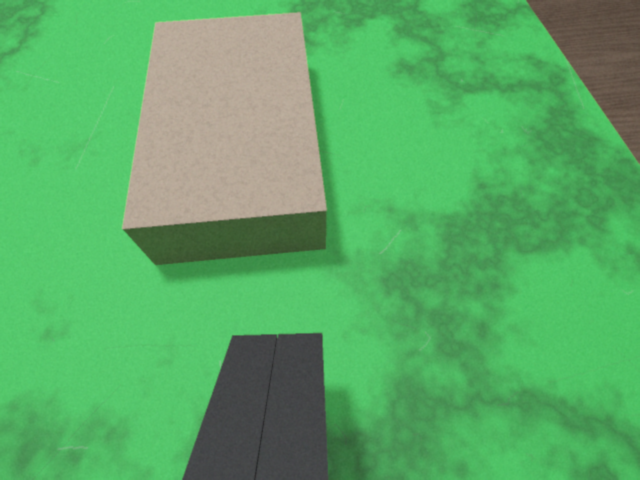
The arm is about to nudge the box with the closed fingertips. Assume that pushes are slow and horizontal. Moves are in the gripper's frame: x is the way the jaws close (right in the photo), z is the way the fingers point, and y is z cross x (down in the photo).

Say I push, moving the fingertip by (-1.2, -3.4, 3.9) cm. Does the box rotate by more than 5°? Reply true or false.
false
